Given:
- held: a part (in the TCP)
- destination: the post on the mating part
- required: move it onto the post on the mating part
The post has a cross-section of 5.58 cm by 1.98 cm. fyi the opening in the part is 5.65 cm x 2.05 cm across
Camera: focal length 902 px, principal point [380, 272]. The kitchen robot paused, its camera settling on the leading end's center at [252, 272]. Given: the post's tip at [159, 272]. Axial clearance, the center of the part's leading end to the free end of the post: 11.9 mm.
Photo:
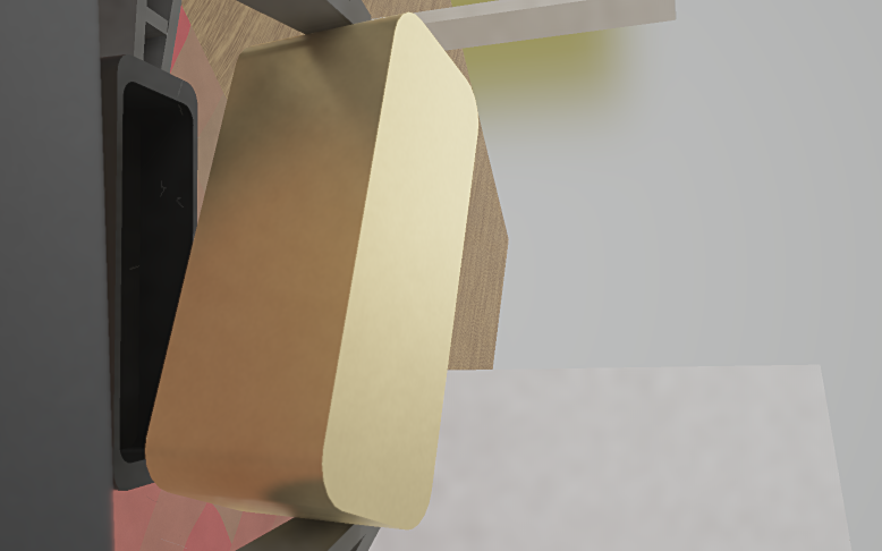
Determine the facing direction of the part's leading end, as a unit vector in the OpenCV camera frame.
[-0.86, 0.04, 0.50]

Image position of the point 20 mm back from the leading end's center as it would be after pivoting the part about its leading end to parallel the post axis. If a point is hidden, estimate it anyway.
[393, 268]

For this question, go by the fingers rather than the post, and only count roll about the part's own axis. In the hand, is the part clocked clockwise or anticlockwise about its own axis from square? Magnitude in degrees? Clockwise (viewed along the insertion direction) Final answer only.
Clockwise, 23°

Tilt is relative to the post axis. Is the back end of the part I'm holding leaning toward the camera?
Yes.

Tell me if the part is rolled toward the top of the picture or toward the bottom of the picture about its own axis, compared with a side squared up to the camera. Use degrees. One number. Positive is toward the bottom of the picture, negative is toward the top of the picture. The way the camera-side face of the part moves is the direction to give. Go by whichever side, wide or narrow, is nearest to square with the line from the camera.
-23

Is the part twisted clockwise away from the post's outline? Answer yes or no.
Yes

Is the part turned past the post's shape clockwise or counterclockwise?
clockwise

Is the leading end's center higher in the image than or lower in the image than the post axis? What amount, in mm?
Lower, 0.4 mm

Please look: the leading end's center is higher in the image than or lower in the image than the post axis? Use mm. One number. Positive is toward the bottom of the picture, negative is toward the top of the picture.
0.4

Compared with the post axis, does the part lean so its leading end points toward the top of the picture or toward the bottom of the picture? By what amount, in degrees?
Down, 1°

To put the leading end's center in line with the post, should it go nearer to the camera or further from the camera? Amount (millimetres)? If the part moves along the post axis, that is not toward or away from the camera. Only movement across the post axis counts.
Nearer, 4.2 mm
